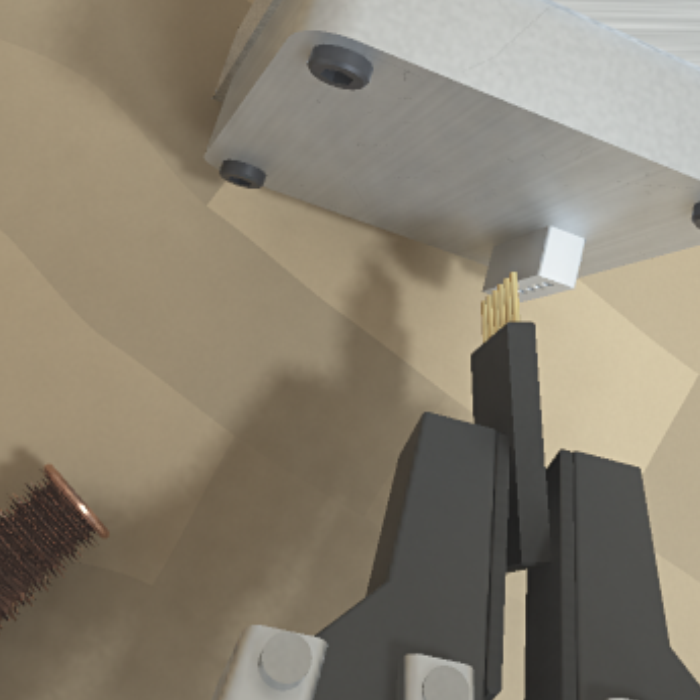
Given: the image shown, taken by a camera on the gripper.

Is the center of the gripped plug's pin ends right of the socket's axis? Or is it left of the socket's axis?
left

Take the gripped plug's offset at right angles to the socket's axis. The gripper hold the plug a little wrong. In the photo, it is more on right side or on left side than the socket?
Left side

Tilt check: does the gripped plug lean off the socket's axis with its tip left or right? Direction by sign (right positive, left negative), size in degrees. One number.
-17

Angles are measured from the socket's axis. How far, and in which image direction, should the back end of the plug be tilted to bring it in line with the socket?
17° to the left

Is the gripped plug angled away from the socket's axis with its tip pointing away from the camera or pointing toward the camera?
away

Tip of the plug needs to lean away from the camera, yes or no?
No

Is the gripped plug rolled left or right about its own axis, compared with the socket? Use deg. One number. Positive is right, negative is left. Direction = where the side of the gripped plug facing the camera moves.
-8

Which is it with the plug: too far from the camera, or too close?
Too close to the camera, 2 mm.

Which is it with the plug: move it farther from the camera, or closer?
Move it farther from the camera, 2 mm.

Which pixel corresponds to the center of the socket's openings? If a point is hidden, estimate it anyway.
[526, 290]

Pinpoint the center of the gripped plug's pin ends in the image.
[498, 288]

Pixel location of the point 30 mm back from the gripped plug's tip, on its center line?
[512, 533]

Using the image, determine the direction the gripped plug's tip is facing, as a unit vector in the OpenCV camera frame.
[-0.05, -0.91, 0.41]

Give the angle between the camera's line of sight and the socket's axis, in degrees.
77°

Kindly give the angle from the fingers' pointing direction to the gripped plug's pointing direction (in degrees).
27°

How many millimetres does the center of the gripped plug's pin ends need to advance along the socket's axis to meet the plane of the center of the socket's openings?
1 mm

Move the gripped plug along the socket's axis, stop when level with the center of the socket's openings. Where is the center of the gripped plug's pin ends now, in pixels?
[500, 279]

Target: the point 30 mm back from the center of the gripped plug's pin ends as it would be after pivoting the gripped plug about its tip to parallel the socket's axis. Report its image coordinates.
[439, 527]
